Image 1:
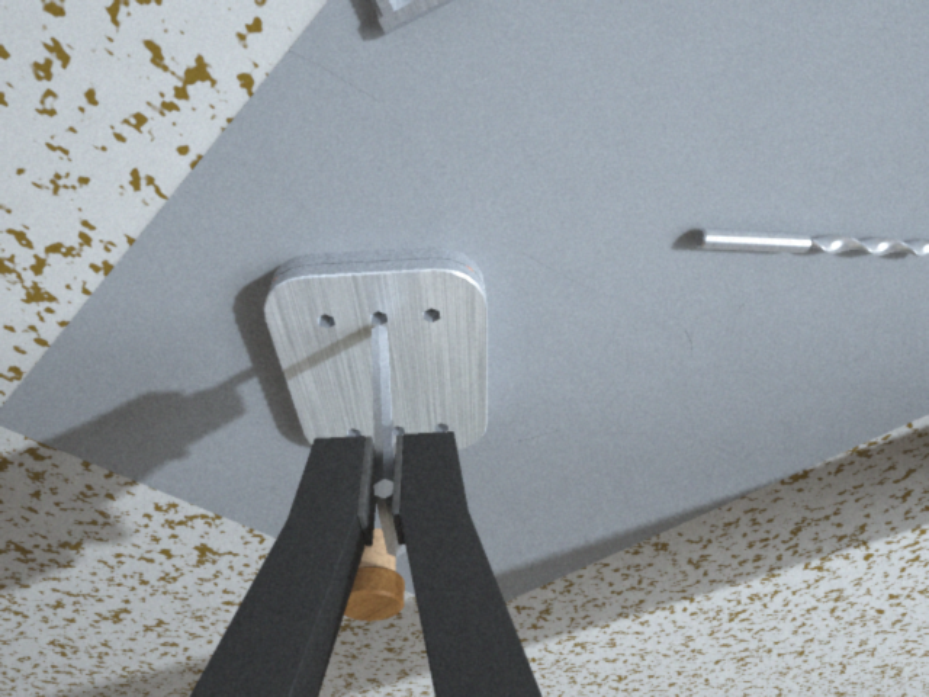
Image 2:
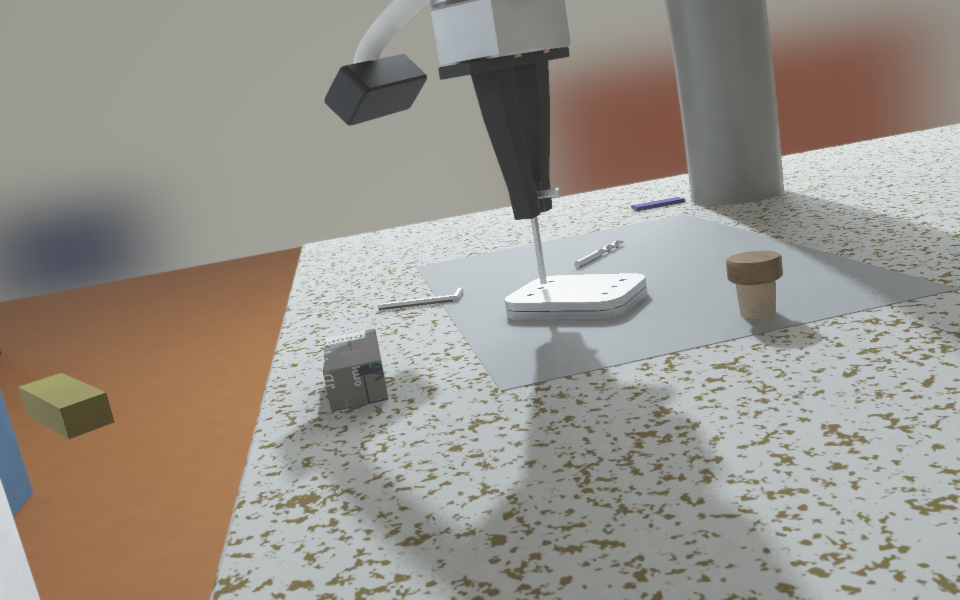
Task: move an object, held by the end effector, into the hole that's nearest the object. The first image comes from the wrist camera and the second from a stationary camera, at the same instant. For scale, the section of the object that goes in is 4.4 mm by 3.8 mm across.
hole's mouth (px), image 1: [379, 318]
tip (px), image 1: [379, 331]
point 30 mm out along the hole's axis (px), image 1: [371, 406]
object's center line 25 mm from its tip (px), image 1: [382, 399]
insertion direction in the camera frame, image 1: [-0.06, -0.67, 0.74]
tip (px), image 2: [543, 284]
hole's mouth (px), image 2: [540, 288]
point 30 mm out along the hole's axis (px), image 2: [533, 237]
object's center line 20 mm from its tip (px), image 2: [538, 249]
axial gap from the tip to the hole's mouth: 2 mm
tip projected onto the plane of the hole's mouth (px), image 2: [544, 288]
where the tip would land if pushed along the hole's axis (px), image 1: [380, 325]
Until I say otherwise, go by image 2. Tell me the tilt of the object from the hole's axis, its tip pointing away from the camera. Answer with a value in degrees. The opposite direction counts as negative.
-5.4
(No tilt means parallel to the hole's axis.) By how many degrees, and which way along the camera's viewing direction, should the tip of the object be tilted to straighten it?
5.4° away from the camera
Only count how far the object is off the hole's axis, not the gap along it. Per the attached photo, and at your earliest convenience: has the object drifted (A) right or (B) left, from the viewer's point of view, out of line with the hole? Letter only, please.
A
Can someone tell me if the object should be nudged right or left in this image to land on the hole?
It should be nudged left.
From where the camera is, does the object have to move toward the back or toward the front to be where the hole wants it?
back
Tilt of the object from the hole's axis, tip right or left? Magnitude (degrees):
0.1° right
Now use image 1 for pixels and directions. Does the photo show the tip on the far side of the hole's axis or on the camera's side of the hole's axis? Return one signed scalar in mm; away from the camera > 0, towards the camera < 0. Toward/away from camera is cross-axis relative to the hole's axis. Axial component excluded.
2
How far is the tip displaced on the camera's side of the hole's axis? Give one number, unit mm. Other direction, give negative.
-2
